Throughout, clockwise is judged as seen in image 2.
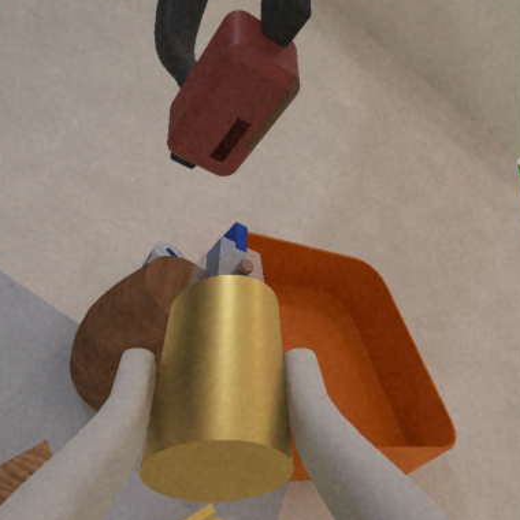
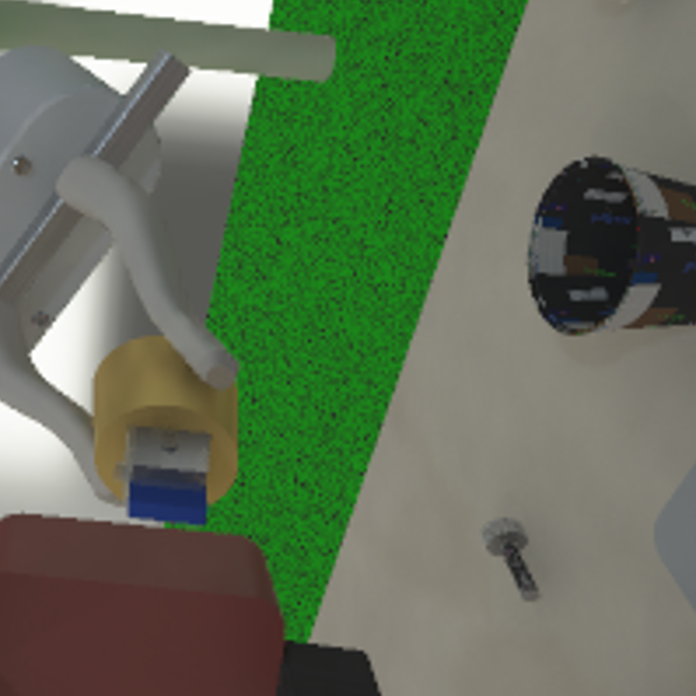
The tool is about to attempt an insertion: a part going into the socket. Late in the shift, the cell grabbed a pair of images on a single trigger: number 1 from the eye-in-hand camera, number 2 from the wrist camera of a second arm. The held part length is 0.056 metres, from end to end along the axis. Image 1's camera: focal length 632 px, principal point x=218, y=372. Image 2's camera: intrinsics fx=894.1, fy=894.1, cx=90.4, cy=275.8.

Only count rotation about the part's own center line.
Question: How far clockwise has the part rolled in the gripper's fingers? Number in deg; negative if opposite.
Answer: -32

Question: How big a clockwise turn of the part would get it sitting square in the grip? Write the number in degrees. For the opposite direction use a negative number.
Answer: 32
